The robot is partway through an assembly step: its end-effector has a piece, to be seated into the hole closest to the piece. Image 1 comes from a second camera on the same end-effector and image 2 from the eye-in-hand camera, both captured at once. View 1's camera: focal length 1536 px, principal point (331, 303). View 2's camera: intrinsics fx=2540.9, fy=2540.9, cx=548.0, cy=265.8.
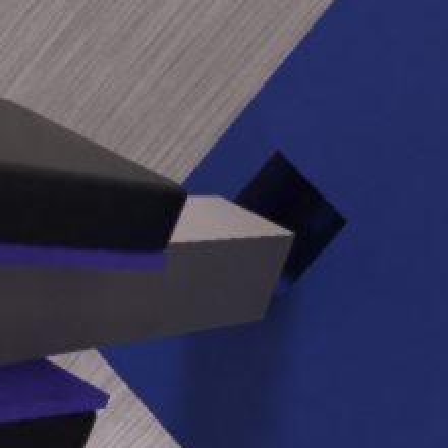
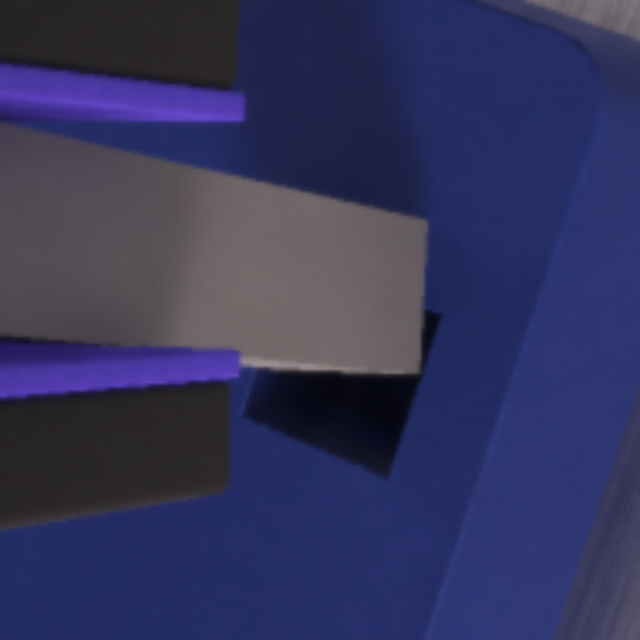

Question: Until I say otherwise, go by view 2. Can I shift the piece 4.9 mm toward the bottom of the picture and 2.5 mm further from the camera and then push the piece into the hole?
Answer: Not yet. Tilt the piece's rear end 5° toward the bottom of the picture, pivoting on its leading end. Roll it 19° clockwise, as seen from its rear end. Then make that move, and slide it straight in.
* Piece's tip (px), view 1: (240, 257)
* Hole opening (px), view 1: (278, 225)
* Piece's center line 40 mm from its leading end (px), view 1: (37, 276)
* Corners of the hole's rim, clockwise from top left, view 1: (277, 150), (347, 222), (279, 300), (212, 228)
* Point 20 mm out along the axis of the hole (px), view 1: (196, 213)
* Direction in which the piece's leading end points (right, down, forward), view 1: [0.42, -0.07, 0.90]
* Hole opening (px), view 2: (339, 365)
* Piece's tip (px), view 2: (354, 295)
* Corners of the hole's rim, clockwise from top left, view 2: (292, 255), (439, 314), (386, 477), (241, 414)
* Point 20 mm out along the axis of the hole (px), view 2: (203, 380)
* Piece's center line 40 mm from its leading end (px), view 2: (40, 246)
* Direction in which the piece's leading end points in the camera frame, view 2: [0.37, 0.08, 0.92]
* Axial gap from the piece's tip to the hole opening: 1.8 mm
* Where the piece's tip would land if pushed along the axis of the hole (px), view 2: (364, 294)
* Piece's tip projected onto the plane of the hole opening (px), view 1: (247, 258)
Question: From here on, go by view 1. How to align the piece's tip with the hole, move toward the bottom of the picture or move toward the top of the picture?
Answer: Up
